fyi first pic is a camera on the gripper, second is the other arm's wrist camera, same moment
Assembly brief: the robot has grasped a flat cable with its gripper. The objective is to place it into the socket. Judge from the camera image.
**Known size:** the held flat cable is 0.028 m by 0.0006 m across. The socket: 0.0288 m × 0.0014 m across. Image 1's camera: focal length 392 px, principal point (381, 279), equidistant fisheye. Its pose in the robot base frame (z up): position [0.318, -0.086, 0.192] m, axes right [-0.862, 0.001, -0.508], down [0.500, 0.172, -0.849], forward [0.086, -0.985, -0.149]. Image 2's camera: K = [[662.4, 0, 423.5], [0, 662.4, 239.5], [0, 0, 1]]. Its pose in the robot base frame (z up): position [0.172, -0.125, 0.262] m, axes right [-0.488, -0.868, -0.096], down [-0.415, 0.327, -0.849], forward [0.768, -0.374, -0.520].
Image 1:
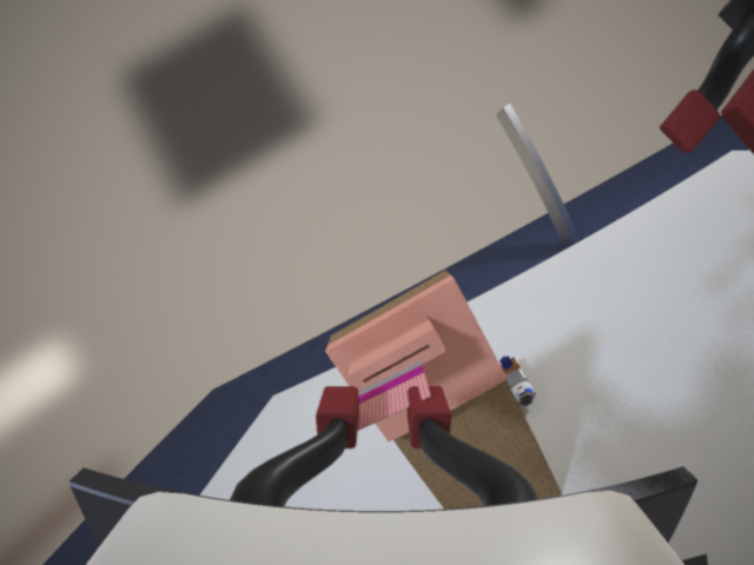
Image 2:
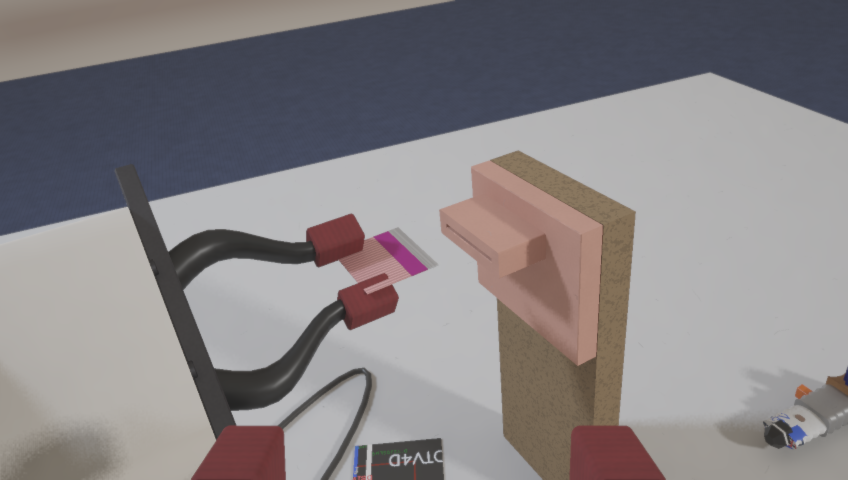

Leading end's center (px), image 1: (383, 379)
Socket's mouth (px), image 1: (396, 364)
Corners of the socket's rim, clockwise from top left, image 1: (362, 380), (428, 344), (430, 347), (364, 383)
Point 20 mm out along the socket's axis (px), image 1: (398, 387)
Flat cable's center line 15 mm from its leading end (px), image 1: (384, 400)
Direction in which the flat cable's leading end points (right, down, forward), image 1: [-0.01, -0.18, 0.98]
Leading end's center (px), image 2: (417, 245)
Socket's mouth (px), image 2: (467, 242)
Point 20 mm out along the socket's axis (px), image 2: (417, 261)
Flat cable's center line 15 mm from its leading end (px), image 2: (377, 260)
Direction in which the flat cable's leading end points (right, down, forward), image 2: [0.86, -0.34, 0.37]
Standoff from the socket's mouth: 18 mm
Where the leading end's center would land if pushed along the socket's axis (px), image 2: (461, 228)
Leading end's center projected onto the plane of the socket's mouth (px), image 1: (383, 360)

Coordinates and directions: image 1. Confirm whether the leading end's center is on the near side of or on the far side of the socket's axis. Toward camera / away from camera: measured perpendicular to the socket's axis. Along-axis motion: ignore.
Near side

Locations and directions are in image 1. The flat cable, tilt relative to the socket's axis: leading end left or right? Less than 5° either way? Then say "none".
none

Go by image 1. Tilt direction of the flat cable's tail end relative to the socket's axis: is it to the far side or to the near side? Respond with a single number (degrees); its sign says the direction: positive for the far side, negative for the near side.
0

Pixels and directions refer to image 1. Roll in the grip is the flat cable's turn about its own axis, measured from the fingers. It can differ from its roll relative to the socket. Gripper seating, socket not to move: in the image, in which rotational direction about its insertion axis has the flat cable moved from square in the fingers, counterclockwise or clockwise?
Counterclockwise

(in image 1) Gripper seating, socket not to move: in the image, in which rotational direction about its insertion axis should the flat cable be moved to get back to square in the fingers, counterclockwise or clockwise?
Clockwise
